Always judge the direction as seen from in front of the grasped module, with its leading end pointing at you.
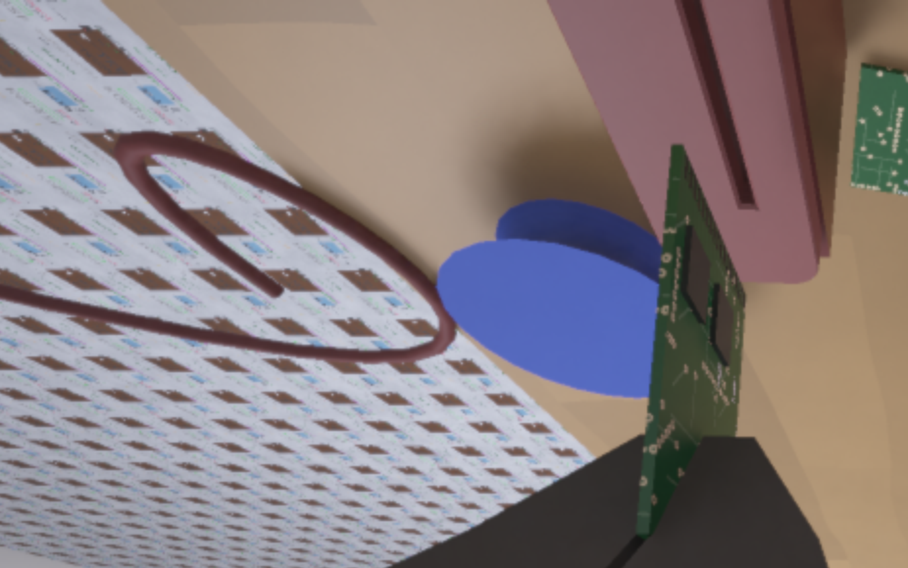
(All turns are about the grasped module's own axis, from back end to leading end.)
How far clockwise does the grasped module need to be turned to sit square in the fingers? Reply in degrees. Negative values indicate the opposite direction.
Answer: 1
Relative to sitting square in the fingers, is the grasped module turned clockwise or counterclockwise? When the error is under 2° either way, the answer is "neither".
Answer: neither
